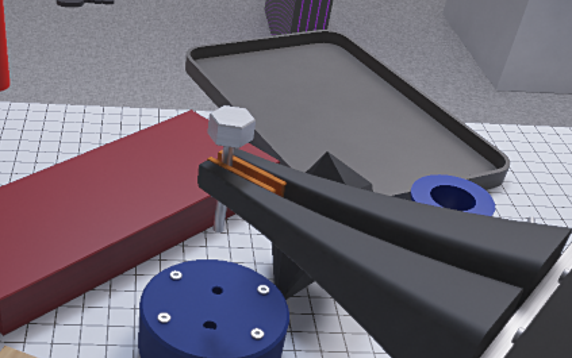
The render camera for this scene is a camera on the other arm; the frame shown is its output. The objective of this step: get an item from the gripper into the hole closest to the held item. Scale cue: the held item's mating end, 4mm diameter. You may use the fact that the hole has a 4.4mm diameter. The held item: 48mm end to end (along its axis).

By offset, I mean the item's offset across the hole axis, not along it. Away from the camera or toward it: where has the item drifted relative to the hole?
Toward it
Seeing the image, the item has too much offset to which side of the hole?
The left
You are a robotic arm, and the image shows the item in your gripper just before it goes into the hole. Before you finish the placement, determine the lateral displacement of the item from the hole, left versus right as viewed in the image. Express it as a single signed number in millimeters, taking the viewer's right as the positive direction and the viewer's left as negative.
-2.6 mm
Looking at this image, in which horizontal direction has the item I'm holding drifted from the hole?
To the left.
